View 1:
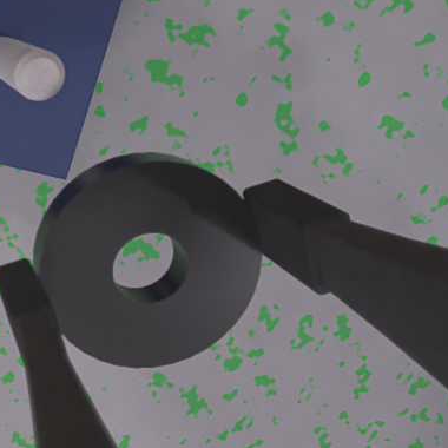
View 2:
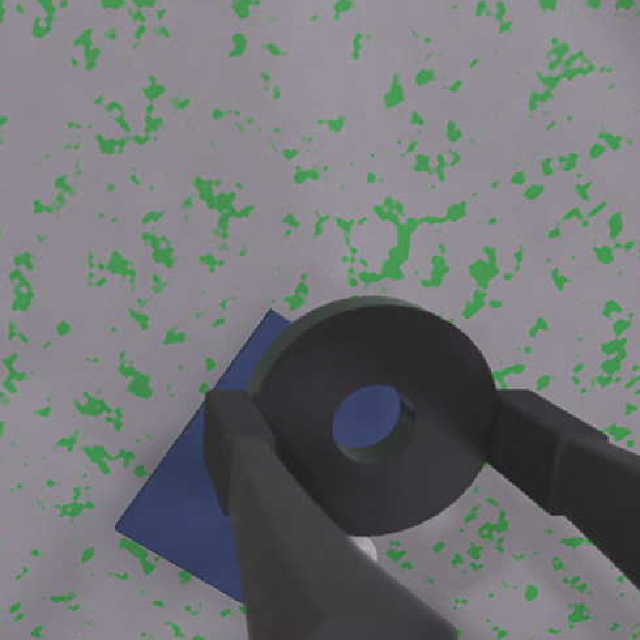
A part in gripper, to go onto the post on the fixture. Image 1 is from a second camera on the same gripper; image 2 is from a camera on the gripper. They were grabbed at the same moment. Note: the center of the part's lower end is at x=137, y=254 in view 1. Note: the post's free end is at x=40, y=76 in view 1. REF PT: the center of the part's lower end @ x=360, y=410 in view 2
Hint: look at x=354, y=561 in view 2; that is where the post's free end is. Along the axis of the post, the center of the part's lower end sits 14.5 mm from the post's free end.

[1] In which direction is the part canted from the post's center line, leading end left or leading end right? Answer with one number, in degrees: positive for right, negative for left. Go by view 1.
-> -0.1

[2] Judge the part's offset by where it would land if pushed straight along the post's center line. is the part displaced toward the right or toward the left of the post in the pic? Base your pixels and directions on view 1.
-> toward the right

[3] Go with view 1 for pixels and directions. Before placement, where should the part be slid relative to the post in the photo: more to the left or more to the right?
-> It should be slid more to the left.
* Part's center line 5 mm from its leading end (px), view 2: x=368, y=419
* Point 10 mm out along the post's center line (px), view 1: x=50, y=81
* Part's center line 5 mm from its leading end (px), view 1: x=145, y=262

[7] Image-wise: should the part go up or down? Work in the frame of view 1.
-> Up
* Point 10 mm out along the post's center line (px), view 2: x=368, y=585
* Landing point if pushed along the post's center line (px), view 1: x=118, y=234
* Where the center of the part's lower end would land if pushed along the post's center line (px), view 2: x=338, y=387

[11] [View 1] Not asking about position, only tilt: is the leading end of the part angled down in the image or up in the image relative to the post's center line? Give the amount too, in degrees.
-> 0.7° up

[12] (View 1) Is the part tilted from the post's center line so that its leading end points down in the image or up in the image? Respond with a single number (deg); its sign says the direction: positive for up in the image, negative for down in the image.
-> 0.7
